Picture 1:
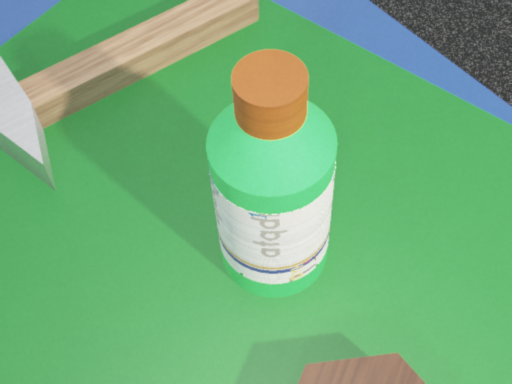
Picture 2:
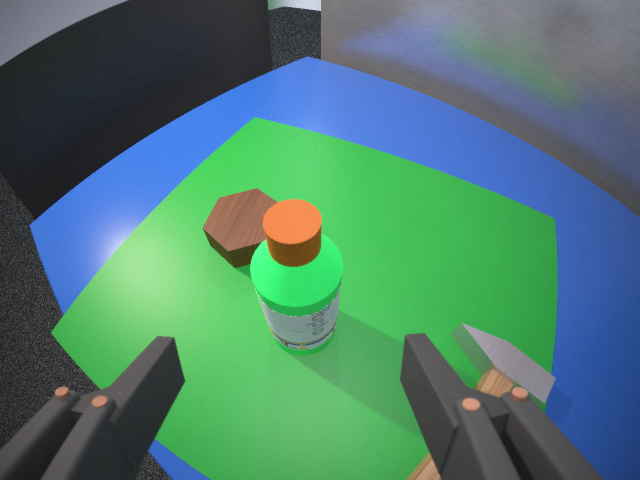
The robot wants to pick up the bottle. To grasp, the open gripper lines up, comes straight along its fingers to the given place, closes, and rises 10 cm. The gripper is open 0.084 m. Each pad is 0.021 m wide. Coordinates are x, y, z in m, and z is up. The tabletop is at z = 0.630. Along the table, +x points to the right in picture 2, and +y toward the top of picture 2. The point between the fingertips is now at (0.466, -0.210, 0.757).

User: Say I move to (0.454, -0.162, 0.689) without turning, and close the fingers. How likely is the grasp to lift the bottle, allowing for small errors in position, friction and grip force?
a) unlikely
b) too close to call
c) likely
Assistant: a

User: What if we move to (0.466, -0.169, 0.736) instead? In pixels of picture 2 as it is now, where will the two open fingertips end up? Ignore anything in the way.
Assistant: (211, 294) and (382, 291)

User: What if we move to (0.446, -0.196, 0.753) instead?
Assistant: (148, 328) and (346, 331)
